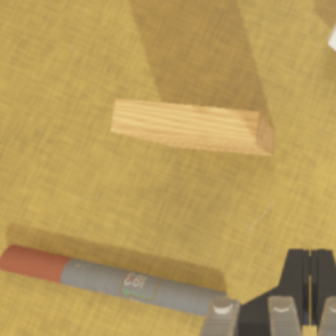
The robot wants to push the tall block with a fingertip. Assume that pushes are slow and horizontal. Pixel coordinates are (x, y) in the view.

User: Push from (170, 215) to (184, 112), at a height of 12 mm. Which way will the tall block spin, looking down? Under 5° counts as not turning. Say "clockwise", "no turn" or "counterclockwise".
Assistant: clockwise

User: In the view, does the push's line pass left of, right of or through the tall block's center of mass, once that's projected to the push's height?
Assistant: Left of it

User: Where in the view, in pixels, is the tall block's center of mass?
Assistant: (209, 132)

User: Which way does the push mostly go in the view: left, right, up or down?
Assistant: up
